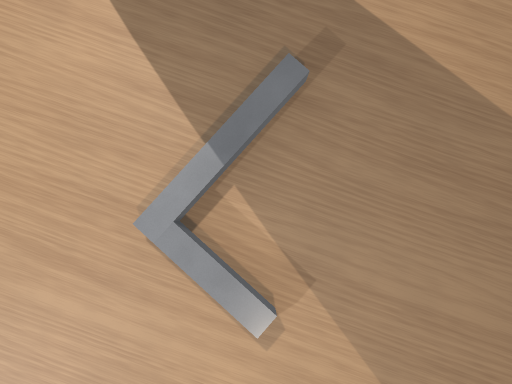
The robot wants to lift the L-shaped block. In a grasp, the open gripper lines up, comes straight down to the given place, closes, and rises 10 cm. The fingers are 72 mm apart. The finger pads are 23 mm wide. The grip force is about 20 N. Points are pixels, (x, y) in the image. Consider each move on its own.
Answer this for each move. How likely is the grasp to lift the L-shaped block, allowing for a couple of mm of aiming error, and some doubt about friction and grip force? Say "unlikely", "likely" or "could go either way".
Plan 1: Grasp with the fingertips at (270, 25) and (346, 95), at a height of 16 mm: could go either way
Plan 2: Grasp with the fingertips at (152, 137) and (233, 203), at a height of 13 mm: likely
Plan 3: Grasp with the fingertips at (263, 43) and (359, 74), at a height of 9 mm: unlikely
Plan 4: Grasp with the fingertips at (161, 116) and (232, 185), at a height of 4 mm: likely
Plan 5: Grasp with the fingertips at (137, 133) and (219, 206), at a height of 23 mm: unlikely
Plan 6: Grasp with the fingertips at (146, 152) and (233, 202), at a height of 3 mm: likely
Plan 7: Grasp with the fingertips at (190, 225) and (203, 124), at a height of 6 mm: unlikely
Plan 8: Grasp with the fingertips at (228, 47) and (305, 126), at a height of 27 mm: unlikely
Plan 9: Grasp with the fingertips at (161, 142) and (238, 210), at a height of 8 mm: likely
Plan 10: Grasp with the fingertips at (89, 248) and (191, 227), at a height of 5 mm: unlikely
